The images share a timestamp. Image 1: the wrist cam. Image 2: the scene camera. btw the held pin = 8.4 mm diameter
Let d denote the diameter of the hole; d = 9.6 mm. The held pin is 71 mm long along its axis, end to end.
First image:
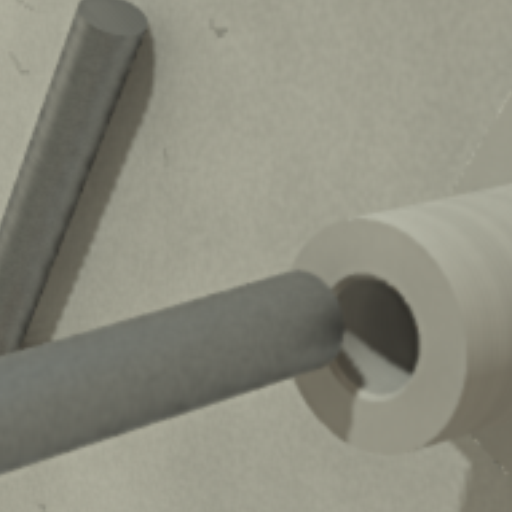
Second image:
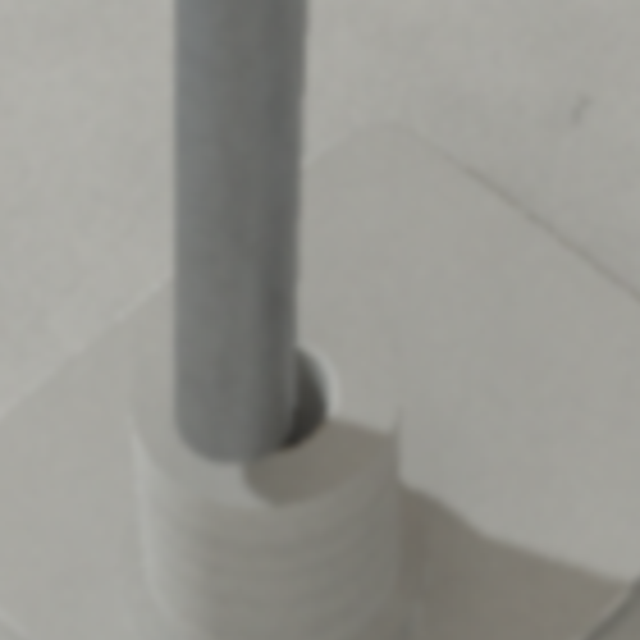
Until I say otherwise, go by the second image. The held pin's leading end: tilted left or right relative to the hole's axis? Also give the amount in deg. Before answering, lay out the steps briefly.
Leading end at [233, 415]
30 mm back along its center line: [238, 138]
If it were straight, that would be at [218, 152]
The difference has a component of 21.1 px right
At about 15.55 px/mm, that's 21.1 / 15.55 = 1.4 mm
Its rear end leans asin(1.4 / 30) = 3° that way, so its leading end points left
Answer: Left, 3°
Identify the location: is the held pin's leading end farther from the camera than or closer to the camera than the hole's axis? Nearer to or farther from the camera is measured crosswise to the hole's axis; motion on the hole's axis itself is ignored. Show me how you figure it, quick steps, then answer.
The second image: leading end at [233, 415], hole at [265, 391]
The first image: leading end at [303, 320], hole at [368, 337]
Let g be the gap along the axis, d the offset away from the second image's camera, and s the offset to the right in the second image
s ≈ -2.3 mm
In the second image it looks -1.5 mm out along the axis: 0.57 g + 0.82 d + 0.01 s = -1.5
In the first image it looks 4.4 mm out along the axis: 0.71 g - 0.7 d + 0.08 s = 4.4
Solving: g = 2.8 mm, d = -3.7 mm
Answer: Closer
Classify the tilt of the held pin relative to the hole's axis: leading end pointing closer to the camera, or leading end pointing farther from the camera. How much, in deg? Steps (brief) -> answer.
If it were straight, the held pin would be seen about 34° from end-on
It's seen about 36° from end-on
Its rear end leans 36 - 34 = 2° farther from the camera, so its leading end points closer to the camera
Answer: Closer, 2°
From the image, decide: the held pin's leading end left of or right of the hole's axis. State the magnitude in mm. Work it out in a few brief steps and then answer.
Leading end at [233, 415], hole at [265, 391]
Gap along the axis ≈ 2.8 mm
Pushed straight in, it lands at [235, 437]
Its miss has a component of 32.7 px left
Scale that way ≈ 14.06 px/mm
Offset = 32.7 / 14.06 = 2.3 mm
Answer: Left, 2.3 mm
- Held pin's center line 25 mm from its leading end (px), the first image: [66, 394]
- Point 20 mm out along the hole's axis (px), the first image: [173, 387]
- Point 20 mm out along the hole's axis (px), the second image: [257, 223]
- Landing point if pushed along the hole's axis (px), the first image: [329, 313]
